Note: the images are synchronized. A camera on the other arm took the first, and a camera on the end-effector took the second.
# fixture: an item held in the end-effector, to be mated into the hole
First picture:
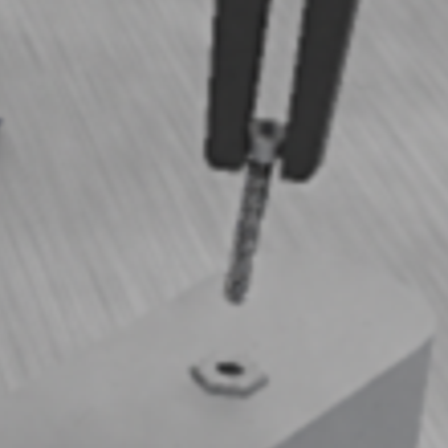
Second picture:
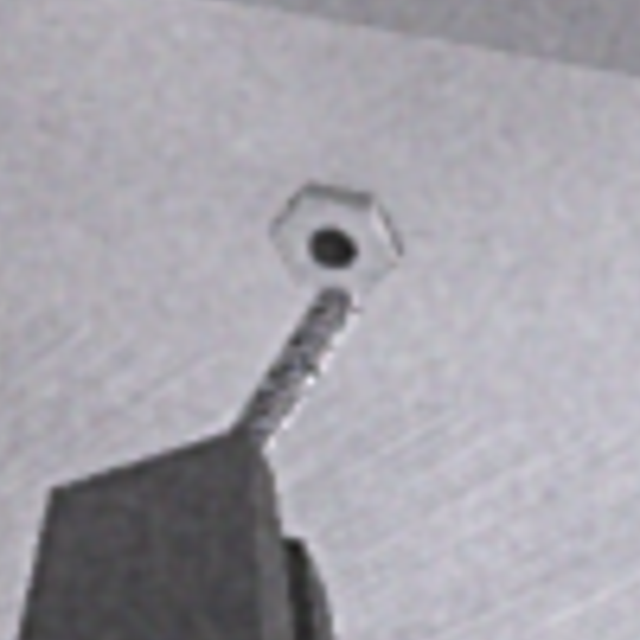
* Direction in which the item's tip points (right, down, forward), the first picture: [-0.11, 0.78, 0.61]
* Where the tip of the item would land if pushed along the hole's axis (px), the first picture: [228, 356]

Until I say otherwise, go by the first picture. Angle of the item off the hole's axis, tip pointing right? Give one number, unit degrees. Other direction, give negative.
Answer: -4

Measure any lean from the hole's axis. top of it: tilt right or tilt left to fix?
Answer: left
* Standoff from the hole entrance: 8 mm
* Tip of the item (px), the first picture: [235, 296]
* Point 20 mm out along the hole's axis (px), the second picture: [248, 434]
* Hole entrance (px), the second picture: [332, 248]
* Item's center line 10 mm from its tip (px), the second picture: [269, 411]

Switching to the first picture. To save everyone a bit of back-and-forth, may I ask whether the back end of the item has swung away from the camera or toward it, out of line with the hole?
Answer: Toward

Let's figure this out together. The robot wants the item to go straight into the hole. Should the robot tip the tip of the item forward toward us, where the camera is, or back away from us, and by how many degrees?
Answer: Forward toward us, 14 degrees.
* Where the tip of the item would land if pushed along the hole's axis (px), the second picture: [368, 233]
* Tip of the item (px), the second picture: [340, 301]
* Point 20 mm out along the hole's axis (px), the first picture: [247, 214]
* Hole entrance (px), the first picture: [229, 369]

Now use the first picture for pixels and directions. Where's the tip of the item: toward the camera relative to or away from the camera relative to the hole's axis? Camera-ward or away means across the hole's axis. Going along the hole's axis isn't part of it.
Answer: Away

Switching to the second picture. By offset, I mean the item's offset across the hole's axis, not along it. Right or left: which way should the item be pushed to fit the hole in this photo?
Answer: It should be pushed to the left.

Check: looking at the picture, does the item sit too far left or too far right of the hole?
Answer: Too far right
